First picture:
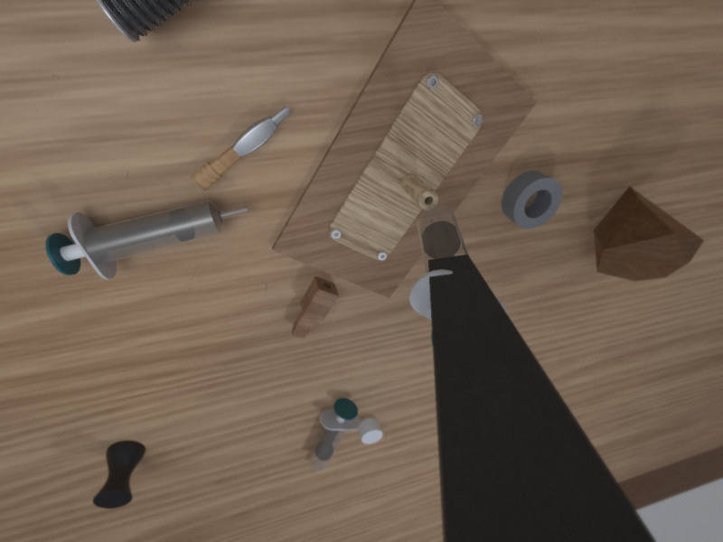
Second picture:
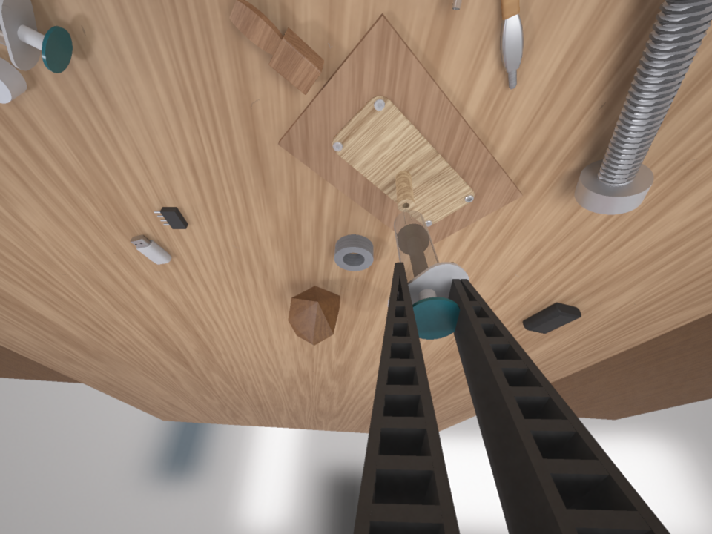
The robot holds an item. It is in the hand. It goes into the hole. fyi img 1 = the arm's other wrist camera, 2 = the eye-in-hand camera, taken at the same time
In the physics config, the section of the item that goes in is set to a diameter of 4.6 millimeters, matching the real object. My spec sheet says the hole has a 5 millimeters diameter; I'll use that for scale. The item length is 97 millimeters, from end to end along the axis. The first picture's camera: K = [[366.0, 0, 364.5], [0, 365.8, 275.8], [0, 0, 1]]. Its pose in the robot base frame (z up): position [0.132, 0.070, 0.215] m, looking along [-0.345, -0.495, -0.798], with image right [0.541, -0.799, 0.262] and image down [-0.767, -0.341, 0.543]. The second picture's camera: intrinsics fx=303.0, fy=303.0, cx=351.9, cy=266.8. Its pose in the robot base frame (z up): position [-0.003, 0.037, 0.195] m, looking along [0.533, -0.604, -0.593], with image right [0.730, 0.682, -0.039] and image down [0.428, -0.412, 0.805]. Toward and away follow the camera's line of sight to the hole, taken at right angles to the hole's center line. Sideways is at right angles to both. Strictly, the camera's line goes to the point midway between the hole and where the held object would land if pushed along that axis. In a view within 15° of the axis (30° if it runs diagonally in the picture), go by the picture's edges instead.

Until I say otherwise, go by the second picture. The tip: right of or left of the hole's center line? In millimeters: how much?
0.3 mm left
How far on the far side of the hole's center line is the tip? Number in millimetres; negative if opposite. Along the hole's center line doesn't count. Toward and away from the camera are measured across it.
-1.1
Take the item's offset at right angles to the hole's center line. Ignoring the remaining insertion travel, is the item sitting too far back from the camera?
No.
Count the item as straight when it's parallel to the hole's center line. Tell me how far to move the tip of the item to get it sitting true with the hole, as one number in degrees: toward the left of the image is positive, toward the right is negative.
-4°
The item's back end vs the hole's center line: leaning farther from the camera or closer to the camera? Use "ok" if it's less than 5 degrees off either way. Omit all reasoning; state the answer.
closer
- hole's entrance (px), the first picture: (428, 200)
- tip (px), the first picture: (432, 206)
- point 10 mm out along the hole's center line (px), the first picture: (436, 207)
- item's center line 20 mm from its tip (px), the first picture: (436, 224)
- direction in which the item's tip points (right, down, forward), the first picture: [0.03, -0.59, 0.80]
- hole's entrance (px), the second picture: (406, 205)
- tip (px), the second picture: (406, 211)
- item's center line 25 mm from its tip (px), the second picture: (410, 230)
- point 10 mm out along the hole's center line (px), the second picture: (407, 216)
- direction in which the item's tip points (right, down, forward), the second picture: [0.03, -0.59, 0.80]
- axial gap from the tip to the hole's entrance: 6.5 mm
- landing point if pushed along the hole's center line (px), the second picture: (405, 204)
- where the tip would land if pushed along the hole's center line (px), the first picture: (427, 202)
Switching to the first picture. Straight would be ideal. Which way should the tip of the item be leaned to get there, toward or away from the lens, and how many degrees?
Toward the lens, 11°
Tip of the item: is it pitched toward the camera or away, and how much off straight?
Away, 11°
